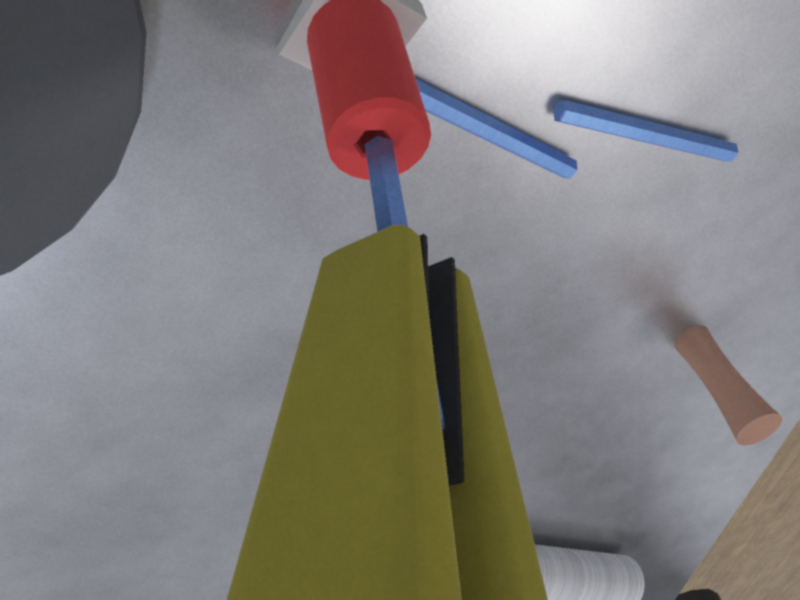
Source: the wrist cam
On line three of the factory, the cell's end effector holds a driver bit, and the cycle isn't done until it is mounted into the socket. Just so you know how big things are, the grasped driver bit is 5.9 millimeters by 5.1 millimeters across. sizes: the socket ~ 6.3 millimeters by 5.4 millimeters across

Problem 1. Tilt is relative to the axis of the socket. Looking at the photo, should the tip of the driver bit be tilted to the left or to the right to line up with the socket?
To the left.
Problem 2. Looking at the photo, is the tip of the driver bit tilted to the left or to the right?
To the right.
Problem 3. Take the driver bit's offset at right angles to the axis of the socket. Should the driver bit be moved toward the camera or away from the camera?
toward the camera
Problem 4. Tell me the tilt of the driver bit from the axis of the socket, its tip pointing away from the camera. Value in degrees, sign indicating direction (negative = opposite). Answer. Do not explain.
3
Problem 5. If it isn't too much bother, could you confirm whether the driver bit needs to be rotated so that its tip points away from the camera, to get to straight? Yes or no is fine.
No
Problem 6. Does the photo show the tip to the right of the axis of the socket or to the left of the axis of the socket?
right
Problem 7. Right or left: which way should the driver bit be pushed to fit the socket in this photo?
It should be pushed to the left.
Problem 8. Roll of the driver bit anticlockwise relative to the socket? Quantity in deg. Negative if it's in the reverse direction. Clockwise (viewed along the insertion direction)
-17
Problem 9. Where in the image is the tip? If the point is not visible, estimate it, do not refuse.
x=379, y=147
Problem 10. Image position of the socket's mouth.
x=373, y=143
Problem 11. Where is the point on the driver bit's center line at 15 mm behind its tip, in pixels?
x=388, y=202
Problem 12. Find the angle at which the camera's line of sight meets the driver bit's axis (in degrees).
39
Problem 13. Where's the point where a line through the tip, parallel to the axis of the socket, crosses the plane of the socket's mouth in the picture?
x=379, y=146
